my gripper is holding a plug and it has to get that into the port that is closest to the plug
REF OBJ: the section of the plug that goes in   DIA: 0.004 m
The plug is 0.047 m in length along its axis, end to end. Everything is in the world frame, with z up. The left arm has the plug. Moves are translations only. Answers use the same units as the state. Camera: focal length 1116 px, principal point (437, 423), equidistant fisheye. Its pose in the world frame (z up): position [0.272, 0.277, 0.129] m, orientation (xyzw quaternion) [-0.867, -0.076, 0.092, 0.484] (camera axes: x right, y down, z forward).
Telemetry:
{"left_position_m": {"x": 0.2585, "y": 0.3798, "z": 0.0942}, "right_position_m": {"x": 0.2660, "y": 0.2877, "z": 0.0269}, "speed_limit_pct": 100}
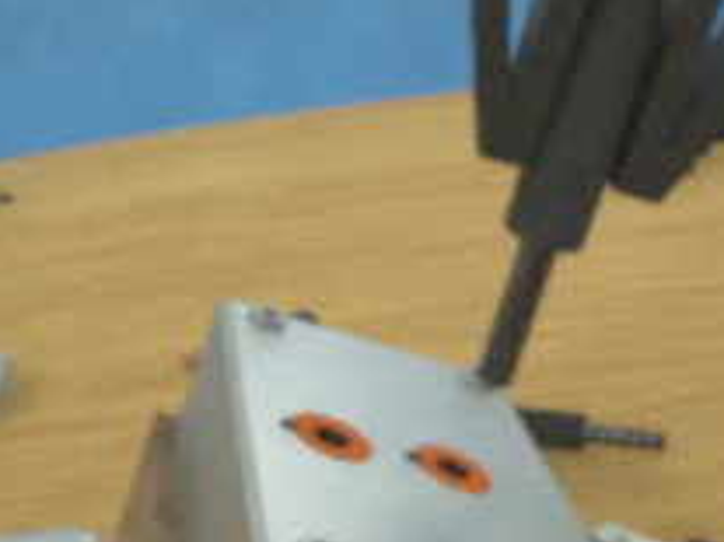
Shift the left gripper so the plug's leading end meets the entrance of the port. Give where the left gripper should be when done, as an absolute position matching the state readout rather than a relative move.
{"x": 0.2537, "y": 0.3781, "z": 0.0838}

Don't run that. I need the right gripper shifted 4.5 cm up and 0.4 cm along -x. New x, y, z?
{"x": 0.2620, "y": 0.2877, "z": 0.0719}
